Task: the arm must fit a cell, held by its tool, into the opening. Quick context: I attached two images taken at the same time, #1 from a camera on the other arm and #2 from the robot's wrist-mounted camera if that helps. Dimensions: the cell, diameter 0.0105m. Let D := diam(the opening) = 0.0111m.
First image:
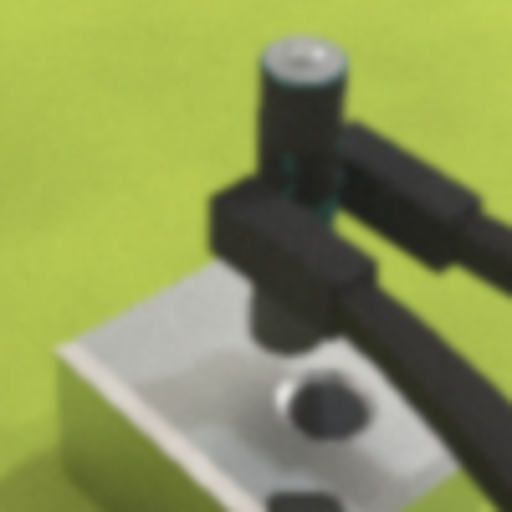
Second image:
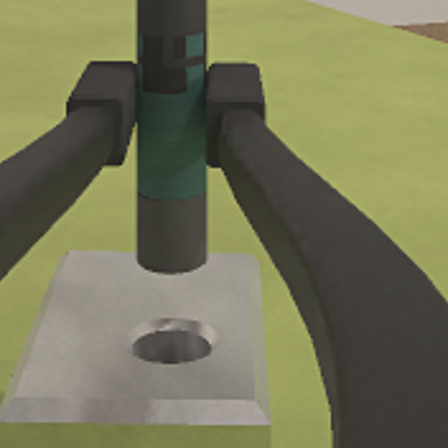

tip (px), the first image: (287, 331)
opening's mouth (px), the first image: (327, 403)
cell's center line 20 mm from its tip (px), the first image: (294, 216)
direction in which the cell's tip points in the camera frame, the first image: [0.01, 0.81, 0.59]
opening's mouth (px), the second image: (171, 339)
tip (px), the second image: (172, 260)
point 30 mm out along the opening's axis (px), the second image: (175, 121)
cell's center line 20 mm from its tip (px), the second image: (172, 123)
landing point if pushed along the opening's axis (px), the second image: (171, 314)
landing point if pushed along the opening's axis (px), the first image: (284, 373)
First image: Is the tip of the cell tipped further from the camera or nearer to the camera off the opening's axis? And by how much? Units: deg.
1° further
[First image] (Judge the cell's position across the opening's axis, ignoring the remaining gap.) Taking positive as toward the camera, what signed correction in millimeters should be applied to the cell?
+5.0 mm
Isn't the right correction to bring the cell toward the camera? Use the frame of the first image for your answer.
Yes
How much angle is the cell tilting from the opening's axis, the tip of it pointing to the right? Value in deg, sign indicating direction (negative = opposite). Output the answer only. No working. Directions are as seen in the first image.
0
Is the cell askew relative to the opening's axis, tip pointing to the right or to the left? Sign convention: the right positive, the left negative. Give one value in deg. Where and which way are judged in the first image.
0
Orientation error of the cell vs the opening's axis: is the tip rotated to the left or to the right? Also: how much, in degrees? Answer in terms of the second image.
1° right
